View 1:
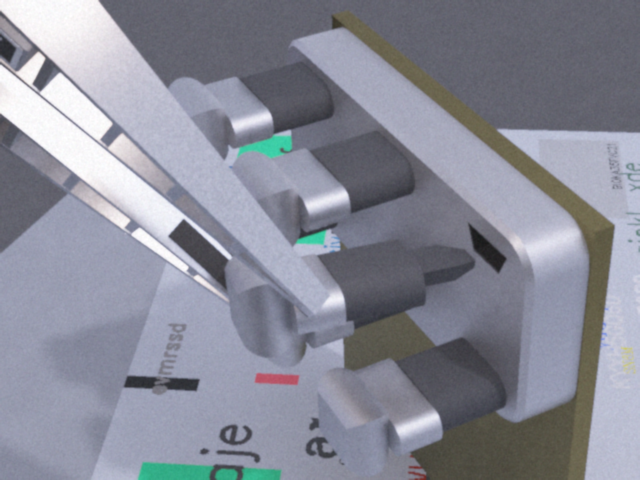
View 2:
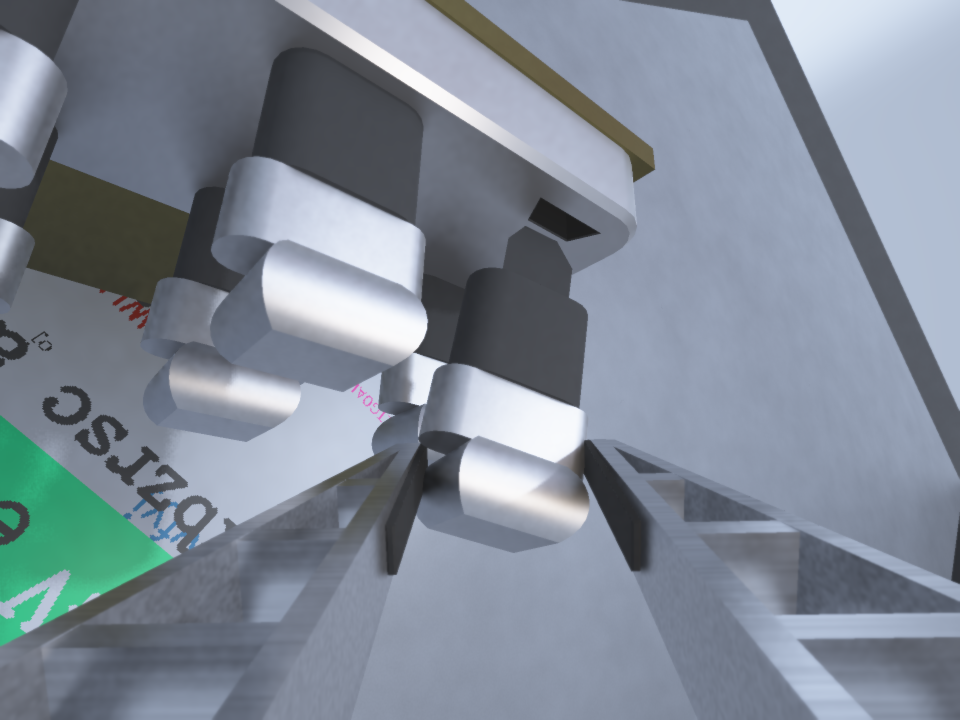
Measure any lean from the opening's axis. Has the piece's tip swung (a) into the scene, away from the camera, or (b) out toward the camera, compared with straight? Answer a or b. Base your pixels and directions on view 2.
a
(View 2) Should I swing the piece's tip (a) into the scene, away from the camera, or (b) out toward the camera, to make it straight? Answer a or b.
b
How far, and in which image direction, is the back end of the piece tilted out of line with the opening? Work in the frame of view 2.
7.1° to the left
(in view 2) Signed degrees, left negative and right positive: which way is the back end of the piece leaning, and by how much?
-7.1°
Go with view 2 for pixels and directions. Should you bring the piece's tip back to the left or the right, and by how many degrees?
The left, 7.1°
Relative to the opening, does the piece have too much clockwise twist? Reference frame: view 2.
No.
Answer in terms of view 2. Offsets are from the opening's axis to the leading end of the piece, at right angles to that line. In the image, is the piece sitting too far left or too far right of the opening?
Left
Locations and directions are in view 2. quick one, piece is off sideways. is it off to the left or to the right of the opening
to the left
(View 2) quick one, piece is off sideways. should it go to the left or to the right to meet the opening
to the right
